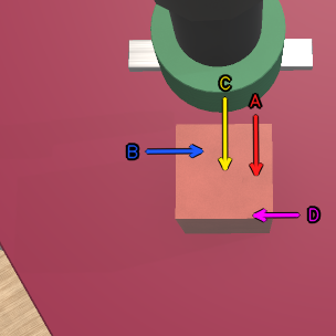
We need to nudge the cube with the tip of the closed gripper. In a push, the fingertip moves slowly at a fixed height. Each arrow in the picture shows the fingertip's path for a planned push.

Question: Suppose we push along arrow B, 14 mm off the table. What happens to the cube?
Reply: It slides, and turns clockwise by about 20° (seen from above).
